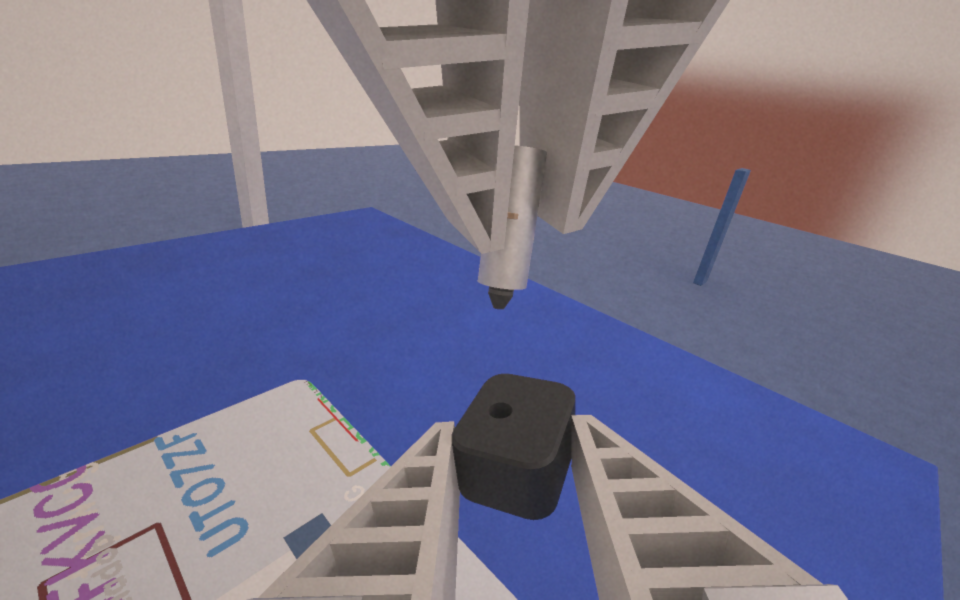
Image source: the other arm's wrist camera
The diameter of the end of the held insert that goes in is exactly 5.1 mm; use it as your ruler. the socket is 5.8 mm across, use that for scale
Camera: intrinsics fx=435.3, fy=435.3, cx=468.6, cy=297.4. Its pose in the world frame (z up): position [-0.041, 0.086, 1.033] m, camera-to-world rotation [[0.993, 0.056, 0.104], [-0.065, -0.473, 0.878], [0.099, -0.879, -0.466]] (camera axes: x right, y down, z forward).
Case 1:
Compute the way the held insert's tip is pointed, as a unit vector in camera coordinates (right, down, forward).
[-0.12, 0.97, 0.21]

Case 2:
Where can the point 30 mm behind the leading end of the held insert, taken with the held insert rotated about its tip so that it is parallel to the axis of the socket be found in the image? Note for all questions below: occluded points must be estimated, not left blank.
x=486, y=156

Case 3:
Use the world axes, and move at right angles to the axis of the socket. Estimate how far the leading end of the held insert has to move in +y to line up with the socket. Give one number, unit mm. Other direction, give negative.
3

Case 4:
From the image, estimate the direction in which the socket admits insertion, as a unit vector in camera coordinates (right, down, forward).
[0.10, 0.90, 0.42]

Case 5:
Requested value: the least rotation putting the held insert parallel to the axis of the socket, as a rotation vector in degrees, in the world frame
[12, -13, 3]

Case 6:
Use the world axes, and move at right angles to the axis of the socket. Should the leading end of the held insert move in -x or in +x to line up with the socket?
-x

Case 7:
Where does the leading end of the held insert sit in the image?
x=498, y=308

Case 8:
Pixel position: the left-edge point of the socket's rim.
x=488, y=411

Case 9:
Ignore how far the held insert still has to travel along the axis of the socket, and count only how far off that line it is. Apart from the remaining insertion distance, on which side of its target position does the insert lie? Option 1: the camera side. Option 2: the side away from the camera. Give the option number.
1

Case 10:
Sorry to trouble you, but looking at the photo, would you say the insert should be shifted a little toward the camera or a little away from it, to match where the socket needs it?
away

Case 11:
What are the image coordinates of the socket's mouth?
x=500, y=410

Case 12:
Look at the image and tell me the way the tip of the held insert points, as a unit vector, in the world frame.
[-0.04, -0.27, -0.96]

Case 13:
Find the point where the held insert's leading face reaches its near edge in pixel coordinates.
x=499, y=309

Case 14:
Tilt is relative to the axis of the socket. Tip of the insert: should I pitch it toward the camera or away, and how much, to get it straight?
Away, 13.4°

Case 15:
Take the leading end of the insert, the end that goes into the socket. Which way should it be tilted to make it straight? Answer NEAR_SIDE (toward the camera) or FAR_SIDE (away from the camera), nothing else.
FAR_SIDE

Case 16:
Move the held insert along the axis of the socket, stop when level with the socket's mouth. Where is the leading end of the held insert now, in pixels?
x=507, y=418

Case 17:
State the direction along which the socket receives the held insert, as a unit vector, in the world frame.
[0.19, -0.06, -0.98]

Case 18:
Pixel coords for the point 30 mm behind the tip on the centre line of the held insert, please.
x=520, y=155
